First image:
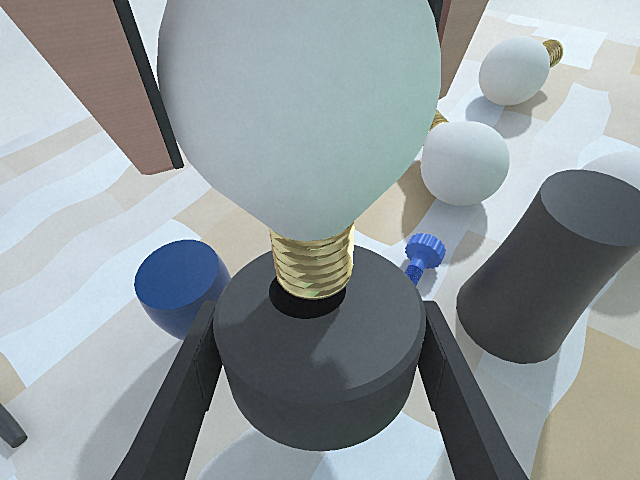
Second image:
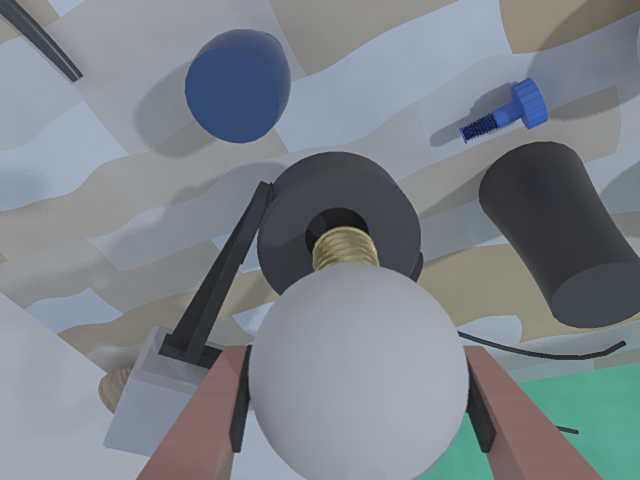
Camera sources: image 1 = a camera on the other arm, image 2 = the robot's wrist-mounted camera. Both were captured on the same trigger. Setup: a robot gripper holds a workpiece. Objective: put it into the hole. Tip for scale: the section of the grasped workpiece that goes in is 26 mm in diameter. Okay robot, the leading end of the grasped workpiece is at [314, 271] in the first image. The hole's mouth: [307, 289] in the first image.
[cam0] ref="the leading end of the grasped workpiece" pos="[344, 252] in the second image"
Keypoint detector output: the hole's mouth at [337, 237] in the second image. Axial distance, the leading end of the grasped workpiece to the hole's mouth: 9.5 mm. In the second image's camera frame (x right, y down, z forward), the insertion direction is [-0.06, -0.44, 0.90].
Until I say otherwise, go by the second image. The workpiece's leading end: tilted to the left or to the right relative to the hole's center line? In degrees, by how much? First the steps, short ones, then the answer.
Leading end at [344, 252]
50 mm back along its center line: [353, 343]
If it were straight, that would be at [364, 331]
The difference has a component of 13.6 px to the left
At about 3.37 px/mm, that's 13.6 / 3.37 = 4.0 mm
Its tail end leans asin(4.0 / 50) = 5° that way, so its leading end points to the right
Answer: right, 5°
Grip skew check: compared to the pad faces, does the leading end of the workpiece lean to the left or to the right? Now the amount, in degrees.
0°
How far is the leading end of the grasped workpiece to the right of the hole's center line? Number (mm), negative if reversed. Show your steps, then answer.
Leading end at [344, 252], hole at [337, 237]
Gap along the axis ≈ 9.5 mm
Pushed straight in, it lands at [341, 242]
Its miss has a component of 3.4 px to the right
Scale that way ≈ 2.34 px/mm
Offset = 3.4 / 2.34 = 1.5 mm
Answer: +1.5
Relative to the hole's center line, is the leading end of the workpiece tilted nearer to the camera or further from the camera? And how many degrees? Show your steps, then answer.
Leading end at [344, 252]
50 mm back along its center line: [353, 343]
If it were straight, that would be at [364, 331]
The difference has a component of 9.1 px further from the camera
At about 2.63 px/mm, that's 9.1 / 2.63 = 3.5 mm
Its tail end leans asin(3.5 / 50) = 4° that way, so its leading end points nearer to the camera
Answer: nearer, 4°
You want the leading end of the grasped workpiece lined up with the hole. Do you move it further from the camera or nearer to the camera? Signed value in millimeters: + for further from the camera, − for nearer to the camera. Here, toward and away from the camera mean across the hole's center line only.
-2.7
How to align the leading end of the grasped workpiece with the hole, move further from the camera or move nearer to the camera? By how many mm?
nearer, 2.7 mm
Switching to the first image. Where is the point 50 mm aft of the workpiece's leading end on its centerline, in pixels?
[304, 131]
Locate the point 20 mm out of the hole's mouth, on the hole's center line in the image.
[304, 244]
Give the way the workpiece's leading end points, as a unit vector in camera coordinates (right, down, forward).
[0.04, 0.73, 0.68]
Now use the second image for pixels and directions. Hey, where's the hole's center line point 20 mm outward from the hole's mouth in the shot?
[342, 260]
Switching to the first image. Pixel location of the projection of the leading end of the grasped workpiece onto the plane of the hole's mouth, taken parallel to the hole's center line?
[315, 291]
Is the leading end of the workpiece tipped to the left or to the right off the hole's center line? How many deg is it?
right, 1°
